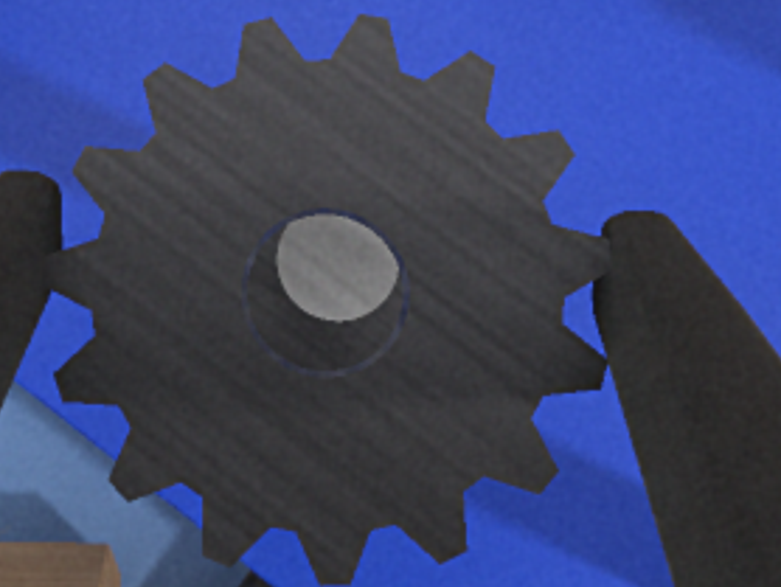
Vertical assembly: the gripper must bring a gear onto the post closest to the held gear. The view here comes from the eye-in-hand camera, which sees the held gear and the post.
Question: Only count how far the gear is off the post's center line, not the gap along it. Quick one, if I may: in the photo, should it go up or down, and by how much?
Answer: Up, 3 mm

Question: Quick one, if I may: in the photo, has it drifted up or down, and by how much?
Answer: Down, 3 mm

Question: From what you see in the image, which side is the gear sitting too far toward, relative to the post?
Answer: The left

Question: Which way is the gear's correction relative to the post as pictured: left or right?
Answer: Right
